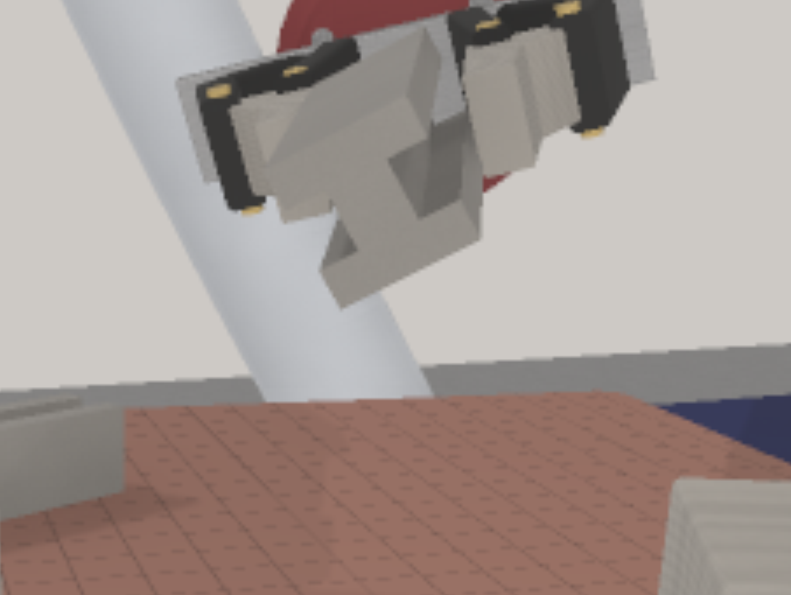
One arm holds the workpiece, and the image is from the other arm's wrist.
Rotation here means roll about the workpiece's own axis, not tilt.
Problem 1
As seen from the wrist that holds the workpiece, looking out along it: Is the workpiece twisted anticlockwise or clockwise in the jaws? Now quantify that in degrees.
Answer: Clockwise, 14°
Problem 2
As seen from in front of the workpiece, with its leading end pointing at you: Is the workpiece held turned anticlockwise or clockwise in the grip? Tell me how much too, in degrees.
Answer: Anticlockwise, 14°
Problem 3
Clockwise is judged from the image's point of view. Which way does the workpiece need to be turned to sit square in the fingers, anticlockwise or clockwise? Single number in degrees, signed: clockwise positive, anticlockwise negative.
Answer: 14
